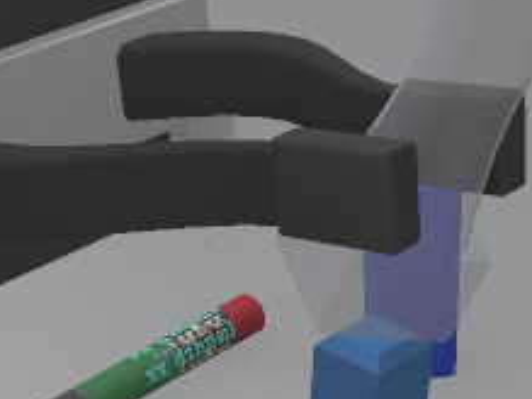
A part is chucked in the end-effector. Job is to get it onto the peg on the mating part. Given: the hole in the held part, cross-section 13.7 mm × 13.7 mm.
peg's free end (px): [374, 334]
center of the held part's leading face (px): [360, 290]
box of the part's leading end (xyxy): [272, 238, 450, 344]
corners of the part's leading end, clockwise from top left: [272, 238], [399, 250], [450, 344], [318, 334]
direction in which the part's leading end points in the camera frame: [-0.29, 0.68, 0.67]
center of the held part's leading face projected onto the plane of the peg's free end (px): [357, 329]

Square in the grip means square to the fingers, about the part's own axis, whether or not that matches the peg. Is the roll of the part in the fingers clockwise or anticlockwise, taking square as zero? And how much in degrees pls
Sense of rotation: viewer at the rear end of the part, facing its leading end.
31° clockwise

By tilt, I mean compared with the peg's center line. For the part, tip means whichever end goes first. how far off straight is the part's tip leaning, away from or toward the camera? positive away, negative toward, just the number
+6°

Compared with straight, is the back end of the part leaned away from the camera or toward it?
Toward the camera

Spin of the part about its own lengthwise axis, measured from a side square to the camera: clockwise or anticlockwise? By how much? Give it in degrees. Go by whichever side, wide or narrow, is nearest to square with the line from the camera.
36° anticlockwise

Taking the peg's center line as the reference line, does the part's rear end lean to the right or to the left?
right

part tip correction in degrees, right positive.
18

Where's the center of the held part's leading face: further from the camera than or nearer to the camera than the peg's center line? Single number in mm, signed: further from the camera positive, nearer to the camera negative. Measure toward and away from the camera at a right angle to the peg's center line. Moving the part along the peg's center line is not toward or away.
+1

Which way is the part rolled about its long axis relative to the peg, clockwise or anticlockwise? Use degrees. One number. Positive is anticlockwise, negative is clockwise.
-28

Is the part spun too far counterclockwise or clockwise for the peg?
Clockwise

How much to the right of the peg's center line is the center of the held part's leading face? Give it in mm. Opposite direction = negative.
-3
